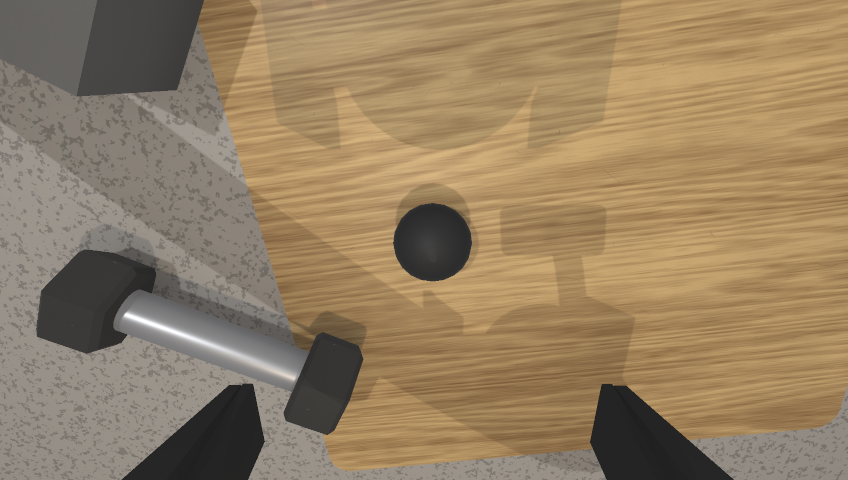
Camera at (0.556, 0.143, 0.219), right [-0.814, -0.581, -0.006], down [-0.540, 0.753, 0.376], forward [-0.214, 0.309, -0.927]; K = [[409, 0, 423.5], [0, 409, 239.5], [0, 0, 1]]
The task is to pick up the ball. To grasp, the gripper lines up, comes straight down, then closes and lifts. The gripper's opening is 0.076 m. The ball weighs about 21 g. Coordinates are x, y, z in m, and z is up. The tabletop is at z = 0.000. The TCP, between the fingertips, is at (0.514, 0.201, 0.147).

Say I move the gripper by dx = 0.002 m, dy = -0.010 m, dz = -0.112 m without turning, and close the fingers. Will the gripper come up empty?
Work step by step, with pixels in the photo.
Open fingertips: (354, 215) and (515, 214)
Their height above the table: 0.035 m
Way in: clear.
The fingers overlap it by 0.002 m from their tips.
They meet a corner or a slope.
That's too steep for friction to hold.
Answer: Yes.

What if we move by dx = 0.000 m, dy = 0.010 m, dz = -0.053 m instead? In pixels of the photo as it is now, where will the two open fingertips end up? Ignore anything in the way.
(303, 315) and (517, 315)

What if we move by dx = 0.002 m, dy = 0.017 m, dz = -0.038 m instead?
(273, 353) and (507, 353)

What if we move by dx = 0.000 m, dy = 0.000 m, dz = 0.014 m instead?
(232, 468) and (622, 469)
